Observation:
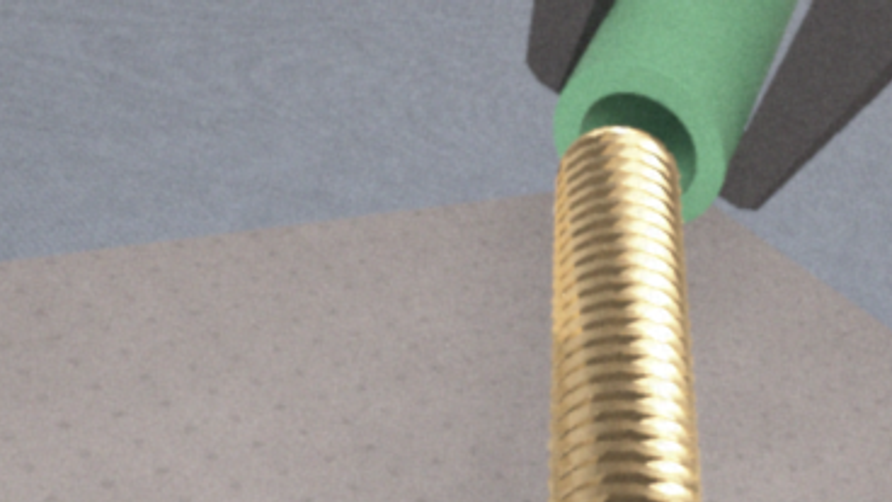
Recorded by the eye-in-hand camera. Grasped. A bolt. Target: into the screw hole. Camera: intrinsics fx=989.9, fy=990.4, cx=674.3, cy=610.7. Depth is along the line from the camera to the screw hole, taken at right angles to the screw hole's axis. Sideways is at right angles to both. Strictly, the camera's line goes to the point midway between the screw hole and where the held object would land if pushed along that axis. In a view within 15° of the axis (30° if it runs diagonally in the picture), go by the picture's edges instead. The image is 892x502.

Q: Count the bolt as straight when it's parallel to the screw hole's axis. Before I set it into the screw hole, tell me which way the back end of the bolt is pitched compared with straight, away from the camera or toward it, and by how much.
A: Toward the camera by 8°

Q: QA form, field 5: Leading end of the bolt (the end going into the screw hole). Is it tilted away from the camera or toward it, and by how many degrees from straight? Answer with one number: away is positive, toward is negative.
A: 8°

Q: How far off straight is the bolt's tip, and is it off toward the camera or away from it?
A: 8°, away from the camera

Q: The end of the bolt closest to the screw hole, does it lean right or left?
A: It leans left.

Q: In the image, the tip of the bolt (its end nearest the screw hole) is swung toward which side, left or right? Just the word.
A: left

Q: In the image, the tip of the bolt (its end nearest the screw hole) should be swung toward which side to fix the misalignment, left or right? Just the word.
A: right

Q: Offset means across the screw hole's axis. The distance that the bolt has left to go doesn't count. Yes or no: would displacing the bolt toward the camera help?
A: No

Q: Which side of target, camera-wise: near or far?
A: Near.
